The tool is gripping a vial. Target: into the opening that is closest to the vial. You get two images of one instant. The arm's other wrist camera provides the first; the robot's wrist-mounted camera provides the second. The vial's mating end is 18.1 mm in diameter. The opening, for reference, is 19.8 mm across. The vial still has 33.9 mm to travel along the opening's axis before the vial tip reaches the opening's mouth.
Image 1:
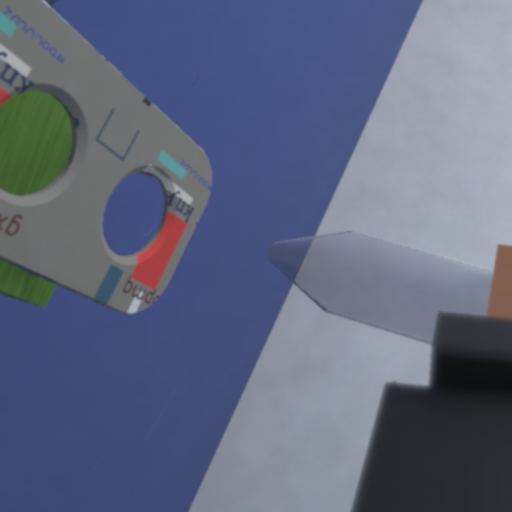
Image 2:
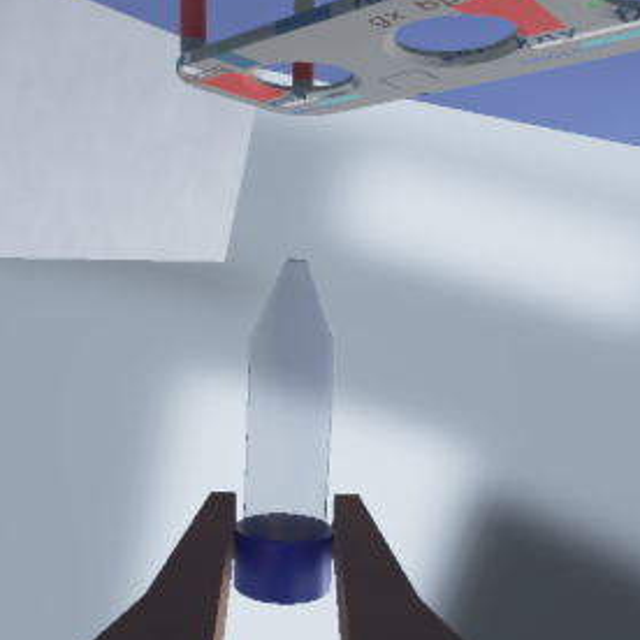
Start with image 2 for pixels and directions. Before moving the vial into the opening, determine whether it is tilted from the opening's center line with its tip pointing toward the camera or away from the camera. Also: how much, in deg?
Away, 1°

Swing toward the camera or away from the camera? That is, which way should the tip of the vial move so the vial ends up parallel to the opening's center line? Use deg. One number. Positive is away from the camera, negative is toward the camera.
-1

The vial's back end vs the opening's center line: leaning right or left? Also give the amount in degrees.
Left, 1°

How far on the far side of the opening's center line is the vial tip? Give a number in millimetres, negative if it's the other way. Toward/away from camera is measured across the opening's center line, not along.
0.0
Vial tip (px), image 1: (274, 251)
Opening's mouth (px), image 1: (140, 215)
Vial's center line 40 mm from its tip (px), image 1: (444, 302)
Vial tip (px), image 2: (296, 259)
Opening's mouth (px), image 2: (302, 82)
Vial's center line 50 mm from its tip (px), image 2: (285, 496)
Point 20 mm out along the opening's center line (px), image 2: (299, 189)
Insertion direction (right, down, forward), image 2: [0.02, -0.98, -0.19]
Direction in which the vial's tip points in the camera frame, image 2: [0.04, -0.98, -0.17]
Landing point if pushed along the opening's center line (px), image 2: (300, 82)
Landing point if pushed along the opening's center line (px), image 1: (141, 216)

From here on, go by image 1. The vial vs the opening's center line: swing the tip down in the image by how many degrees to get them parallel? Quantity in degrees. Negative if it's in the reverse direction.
2
